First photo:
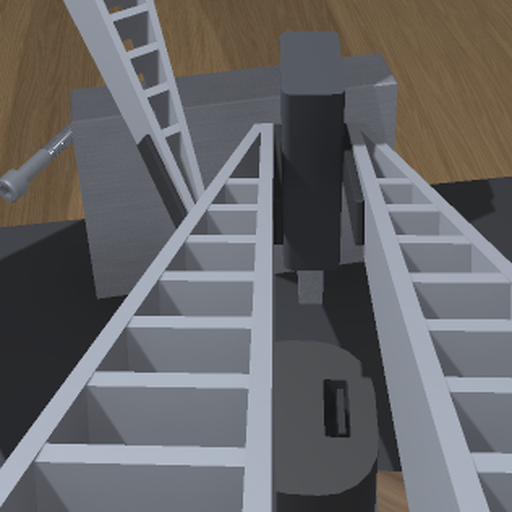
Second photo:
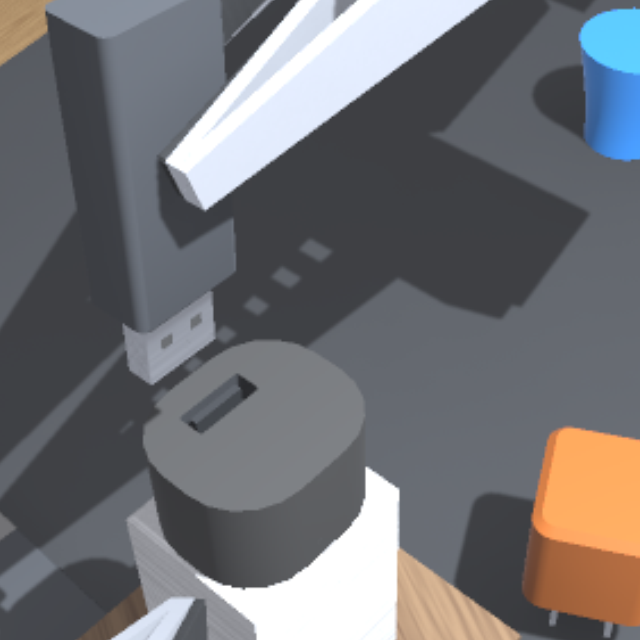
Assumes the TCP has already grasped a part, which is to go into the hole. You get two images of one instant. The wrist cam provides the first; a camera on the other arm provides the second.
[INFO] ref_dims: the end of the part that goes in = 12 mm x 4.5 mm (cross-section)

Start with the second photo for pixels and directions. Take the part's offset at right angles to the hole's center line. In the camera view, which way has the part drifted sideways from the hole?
To the left
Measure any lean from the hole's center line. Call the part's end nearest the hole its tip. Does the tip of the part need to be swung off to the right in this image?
Yes.
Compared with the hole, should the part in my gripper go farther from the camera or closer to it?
It should go farther from the camera.
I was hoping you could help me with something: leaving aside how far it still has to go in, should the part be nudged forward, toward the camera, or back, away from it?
back
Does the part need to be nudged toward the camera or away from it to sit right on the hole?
Away from it
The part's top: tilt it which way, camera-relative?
Toward the camera.
